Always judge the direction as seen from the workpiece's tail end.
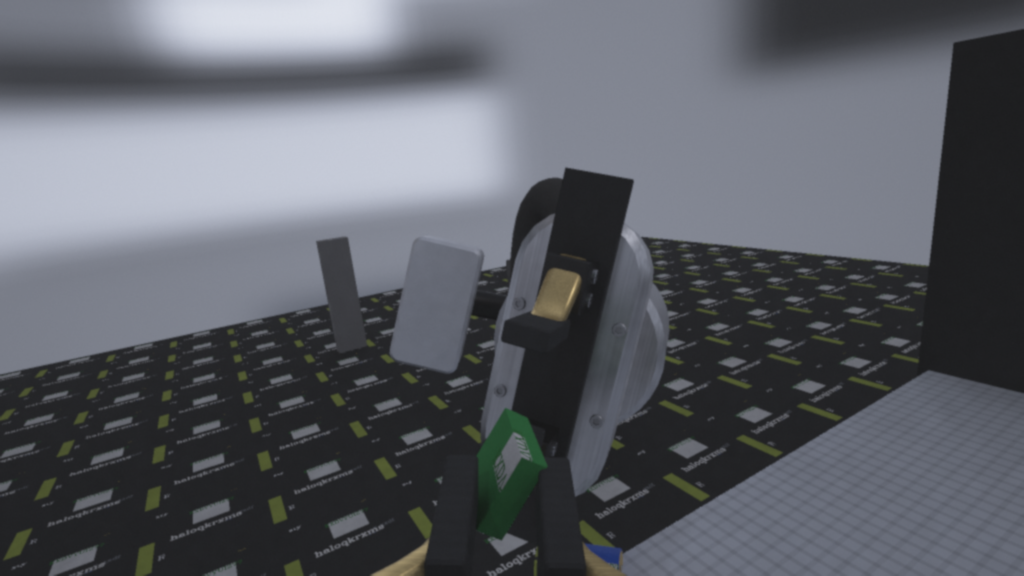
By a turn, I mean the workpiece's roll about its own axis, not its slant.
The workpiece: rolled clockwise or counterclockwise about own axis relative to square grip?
clockwise
